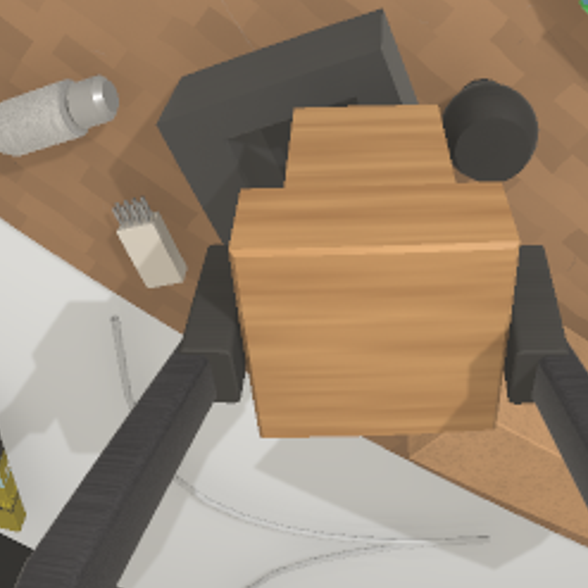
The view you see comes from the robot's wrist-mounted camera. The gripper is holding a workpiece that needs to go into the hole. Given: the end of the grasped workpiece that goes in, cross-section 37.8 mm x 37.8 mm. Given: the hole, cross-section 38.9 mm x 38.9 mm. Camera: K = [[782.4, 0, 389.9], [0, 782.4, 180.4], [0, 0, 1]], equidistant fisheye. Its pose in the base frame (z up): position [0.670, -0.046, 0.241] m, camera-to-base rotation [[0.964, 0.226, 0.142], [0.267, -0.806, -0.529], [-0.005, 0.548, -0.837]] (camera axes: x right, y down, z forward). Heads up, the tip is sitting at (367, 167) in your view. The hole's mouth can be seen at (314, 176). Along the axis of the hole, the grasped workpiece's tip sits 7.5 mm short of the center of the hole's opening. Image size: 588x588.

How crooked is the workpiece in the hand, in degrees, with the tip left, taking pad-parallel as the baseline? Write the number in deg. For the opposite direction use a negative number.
3
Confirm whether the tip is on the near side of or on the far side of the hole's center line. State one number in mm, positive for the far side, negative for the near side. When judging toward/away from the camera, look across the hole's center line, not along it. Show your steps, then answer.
Tip at (367, 167), hole at (314, 176)
Gap along the axis ≈ 7.5 mm
Pushed straight in, it lands at (367, 153)
Its miss has a component of 29.1 px to the near side
Scale that way ≈ 2.96 px/mm
Offset = 29.1 / 2.96 = 9.8 mm
Final answer: -9.8
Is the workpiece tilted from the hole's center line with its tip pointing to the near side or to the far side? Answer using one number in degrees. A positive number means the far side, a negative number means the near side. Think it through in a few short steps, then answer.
If it were straight, the workpiece would be seen about 32° from end-on
It's seen about 31° from end-on
Its tail end leans 32 - 31 = 1° to the near side, so its tip points to the far side
Final answer: 1
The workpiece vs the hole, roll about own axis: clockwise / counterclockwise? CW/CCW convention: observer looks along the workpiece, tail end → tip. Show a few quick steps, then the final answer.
Across its tip, its midline runs from (298, 169) to (435, 166)
Matched to the hole, that would run from (303, 188) to (432, 146)
So it's rolled about 19° clockwise
Final answer: clockwise
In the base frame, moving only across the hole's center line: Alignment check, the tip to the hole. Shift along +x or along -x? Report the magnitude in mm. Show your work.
Move right ≈ -14.5 mm, along [0.99, 0.14, 0.00]
Move to the far side ≈ 9.8 mm, along [0.14, -0.99, 0.00]
x: -14.5 × 0.99 + 9.8 × 0.14 = -13.0 mm
Final answer: 13.0 mm -x
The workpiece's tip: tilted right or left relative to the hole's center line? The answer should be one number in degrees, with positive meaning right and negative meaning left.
-3
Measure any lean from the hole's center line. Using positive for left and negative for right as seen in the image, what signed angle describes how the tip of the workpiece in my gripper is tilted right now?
3°
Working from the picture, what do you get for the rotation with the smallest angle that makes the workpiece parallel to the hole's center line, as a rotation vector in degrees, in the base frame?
[2, -3, 0]
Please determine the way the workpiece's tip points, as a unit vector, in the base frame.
[-0.05, -0.04, -1.00]
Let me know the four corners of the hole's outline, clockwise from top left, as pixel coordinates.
(226, 141), (353, 100), (399, 211), (279, 244)
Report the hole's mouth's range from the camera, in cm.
22.6 cm
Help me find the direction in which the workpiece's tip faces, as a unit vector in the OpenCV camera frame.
[-0.05, -0.53, 0.85]
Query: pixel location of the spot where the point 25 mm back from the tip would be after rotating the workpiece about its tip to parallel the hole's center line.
(364, 221)
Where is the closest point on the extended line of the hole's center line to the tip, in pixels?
(312, 191)
